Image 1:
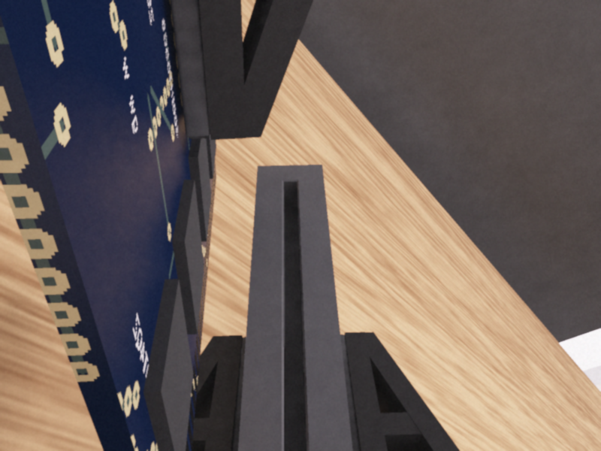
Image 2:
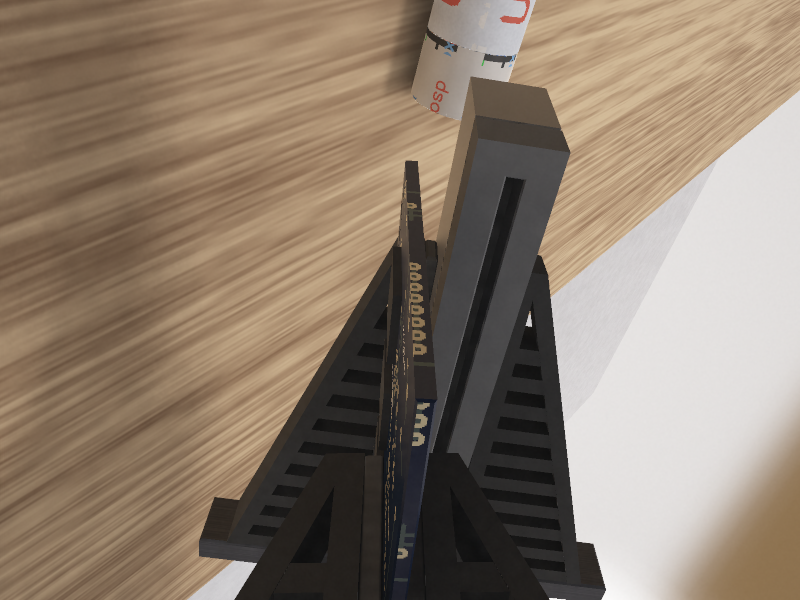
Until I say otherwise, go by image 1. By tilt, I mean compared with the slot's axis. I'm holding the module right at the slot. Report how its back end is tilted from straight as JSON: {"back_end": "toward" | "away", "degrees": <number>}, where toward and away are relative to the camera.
{"back_end": "away", "degrees": 4.1}

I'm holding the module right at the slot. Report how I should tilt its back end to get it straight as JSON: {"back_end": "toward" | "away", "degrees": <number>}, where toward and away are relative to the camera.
{"back_end": "toward", "degrees": 4.1}

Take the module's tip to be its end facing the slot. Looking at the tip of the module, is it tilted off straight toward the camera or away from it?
Toward

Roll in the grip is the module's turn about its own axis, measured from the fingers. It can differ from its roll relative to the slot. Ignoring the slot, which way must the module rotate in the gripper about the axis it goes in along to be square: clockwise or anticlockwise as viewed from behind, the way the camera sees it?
anticlockwise

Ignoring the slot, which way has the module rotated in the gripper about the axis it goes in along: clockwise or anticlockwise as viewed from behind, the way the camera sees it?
clockwise

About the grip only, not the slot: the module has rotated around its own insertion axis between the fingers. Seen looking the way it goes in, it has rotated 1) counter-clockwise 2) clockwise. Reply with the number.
2

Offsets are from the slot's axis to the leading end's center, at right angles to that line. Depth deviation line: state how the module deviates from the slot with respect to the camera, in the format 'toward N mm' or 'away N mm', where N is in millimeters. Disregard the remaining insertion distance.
away 3.0 mm

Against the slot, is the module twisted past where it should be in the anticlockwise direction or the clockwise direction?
anticlockwise

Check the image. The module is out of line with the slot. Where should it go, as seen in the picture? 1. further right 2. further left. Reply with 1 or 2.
1

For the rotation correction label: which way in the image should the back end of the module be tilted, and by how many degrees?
Left, 2.9°

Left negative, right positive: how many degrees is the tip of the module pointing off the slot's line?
-2.9°

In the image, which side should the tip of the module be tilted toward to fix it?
Right
